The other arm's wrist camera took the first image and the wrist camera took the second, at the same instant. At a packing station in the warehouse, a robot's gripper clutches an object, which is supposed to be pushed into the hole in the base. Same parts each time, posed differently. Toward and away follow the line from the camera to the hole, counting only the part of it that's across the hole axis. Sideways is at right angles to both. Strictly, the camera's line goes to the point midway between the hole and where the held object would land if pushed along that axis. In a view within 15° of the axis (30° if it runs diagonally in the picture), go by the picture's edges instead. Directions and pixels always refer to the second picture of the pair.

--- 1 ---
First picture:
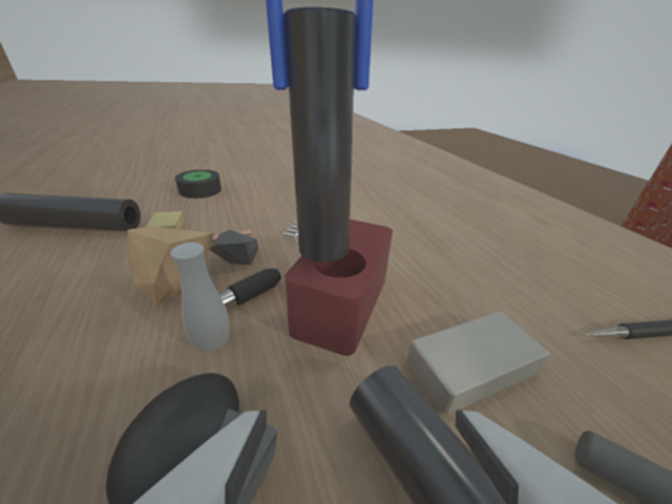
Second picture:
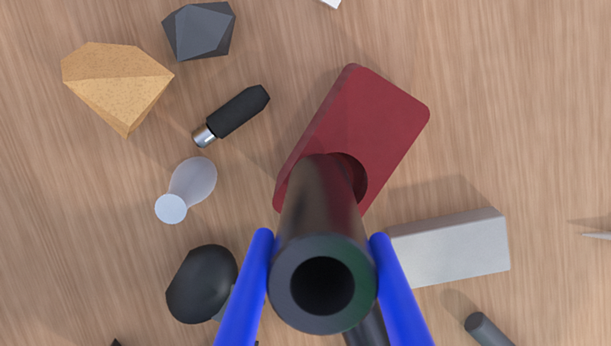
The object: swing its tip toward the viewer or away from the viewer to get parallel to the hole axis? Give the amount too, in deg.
3.1° toward
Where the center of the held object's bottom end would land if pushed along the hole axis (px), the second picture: (318,178)
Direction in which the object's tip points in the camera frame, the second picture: [0.02, -0.22, 0.98]

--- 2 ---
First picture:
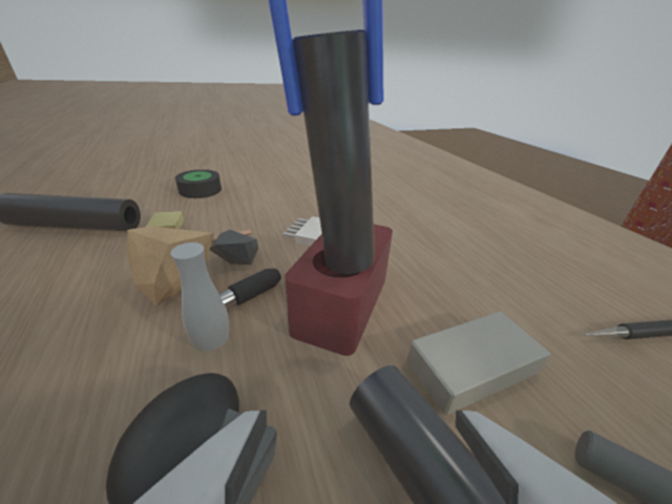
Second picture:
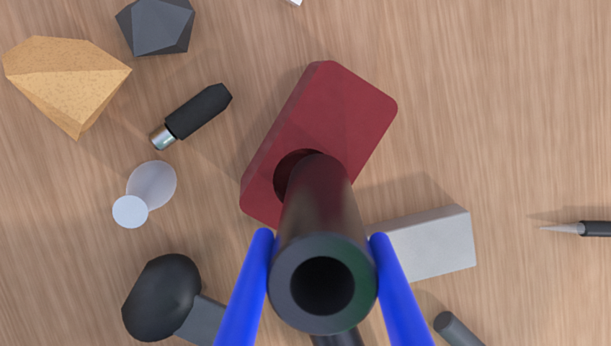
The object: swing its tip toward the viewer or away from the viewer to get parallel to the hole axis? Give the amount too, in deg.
4.0° toward
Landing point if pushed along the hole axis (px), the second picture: (318,182)
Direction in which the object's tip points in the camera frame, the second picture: [0.02, -0.22, 0.98]

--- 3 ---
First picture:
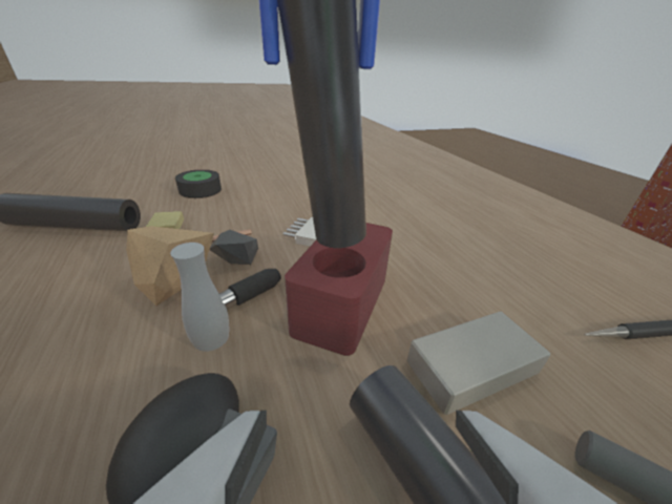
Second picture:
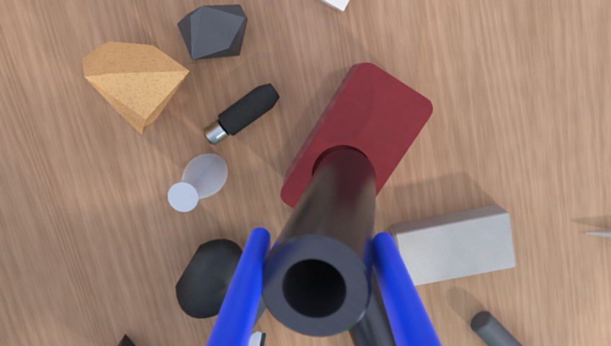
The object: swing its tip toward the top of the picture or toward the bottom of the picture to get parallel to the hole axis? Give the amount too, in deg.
1.6° down
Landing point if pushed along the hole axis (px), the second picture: (343,171)
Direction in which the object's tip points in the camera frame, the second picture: [0.16, -0.25, 0.96]

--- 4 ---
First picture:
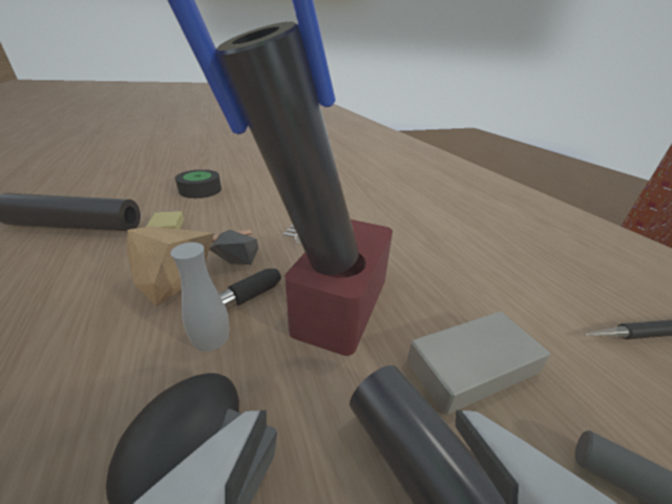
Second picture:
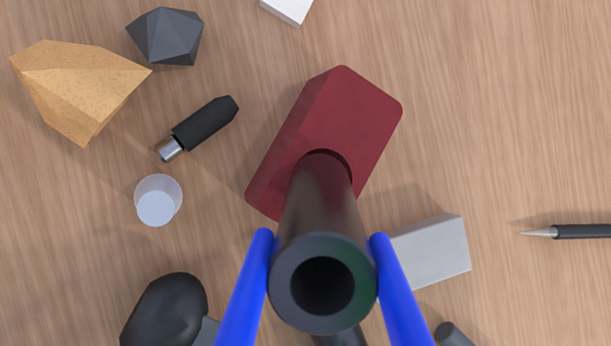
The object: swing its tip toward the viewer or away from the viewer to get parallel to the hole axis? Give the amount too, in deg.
15.0° toward
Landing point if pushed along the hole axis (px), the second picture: (315,182)
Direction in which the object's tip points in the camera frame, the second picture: [0.02, -0.22, 0.98]

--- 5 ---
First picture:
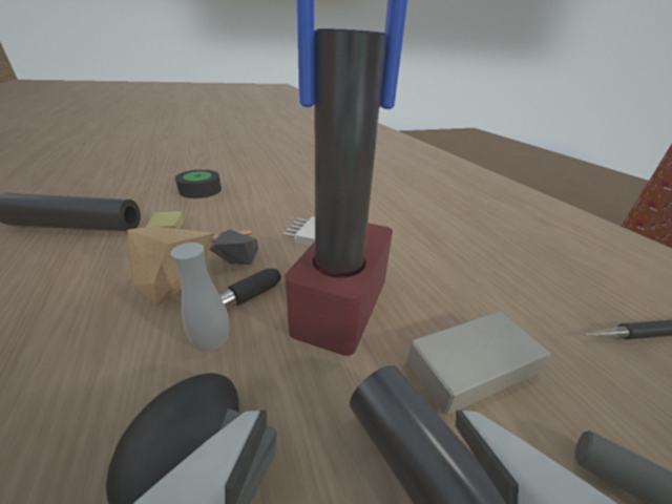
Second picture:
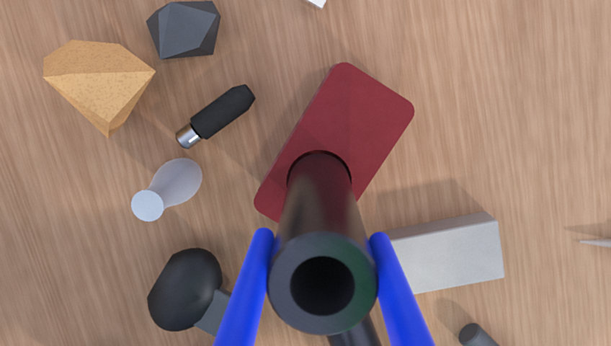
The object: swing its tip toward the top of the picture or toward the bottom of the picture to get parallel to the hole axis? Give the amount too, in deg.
0.0°
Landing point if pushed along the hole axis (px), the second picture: (319,182)
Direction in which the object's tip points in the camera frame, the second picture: [0.02, -0.22, 0.98]
